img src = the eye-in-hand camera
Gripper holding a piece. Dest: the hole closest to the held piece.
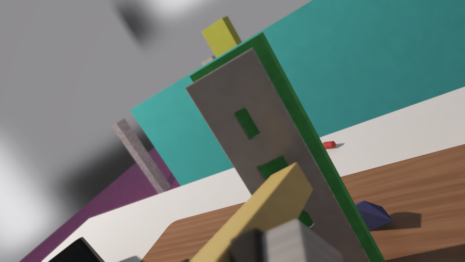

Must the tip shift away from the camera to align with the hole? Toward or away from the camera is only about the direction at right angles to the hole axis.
Yes

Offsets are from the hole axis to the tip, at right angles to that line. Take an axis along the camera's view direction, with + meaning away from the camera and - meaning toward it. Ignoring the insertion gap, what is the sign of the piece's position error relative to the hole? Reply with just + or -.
-

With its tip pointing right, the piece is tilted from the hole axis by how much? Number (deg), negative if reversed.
15

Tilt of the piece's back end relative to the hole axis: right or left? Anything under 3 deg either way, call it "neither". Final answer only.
Left

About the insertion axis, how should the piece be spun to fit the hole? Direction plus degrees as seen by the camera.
CW 6°

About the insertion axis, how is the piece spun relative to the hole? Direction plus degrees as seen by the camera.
CCW 6°

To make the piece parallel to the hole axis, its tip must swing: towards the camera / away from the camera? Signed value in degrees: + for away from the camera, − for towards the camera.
-8

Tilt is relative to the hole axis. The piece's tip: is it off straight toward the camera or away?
Away, by 8°.

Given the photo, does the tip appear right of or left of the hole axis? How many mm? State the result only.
Right, 6.2 mm

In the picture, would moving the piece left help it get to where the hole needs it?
Yes
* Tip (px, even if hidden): (292, 181)
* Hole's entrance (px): (276, 174)
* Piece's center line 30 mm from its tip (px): (267, 215)
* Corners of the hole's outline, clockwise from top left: (256, 168), (282, 156), (296, 180), (270, 191)
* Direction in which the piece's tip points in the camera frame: [0.41, -0.20, 0.89]
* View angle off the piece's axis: 25 deg
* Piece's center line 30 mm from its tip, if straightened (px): (292, 231)
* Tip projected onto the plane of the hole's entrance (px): (292, 169)
